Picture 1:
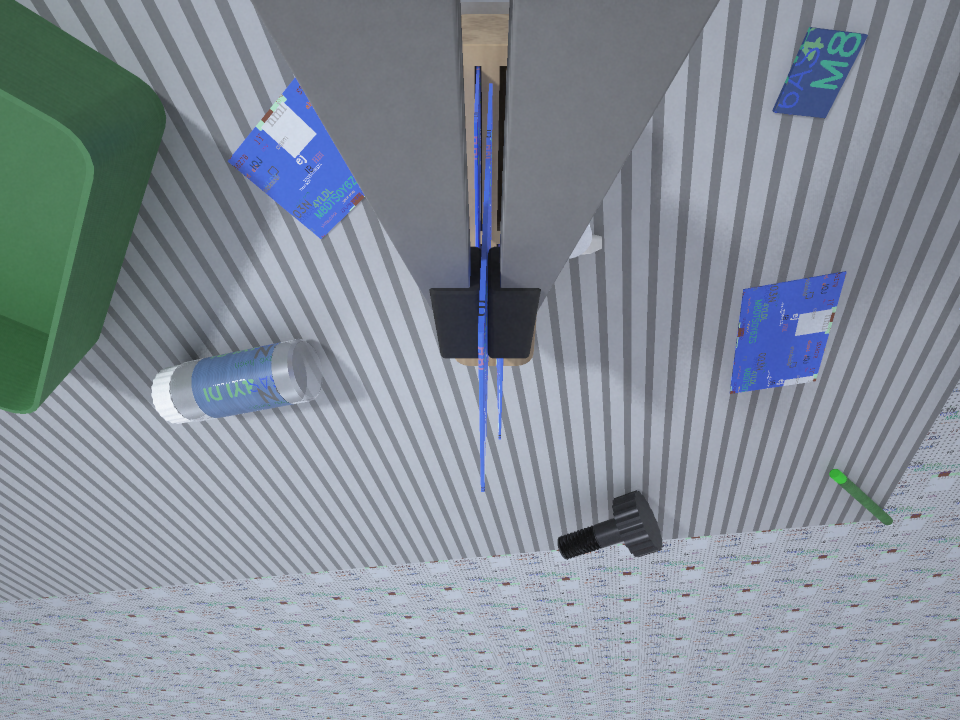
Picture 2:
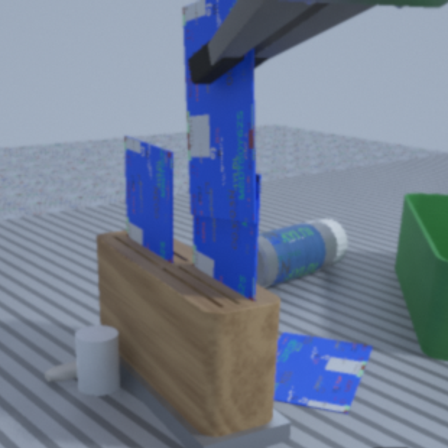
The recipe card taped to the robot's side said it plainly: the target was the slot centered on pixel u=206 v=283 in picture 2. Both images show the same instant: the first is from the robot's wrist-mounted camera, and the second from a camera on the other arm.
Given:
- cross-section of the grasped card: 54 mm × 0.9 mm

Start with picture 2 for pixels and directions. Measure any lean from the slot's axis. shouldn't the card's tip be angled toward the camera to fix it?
no
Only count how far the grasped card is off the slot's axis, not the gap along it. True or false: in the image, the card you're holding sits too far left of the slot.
False
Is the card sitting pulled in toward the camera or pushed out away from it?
Pulled in toward the camera, 2 mm.
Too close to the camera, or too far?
Too close.
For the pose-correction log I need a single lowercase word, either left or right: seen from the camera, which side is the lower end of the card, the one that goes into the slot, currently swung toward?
right
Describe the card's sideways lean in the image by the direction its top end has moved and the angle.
Left, 3°
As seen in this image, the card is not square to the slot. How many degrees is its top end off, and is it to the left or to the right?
3 degrees, to the left
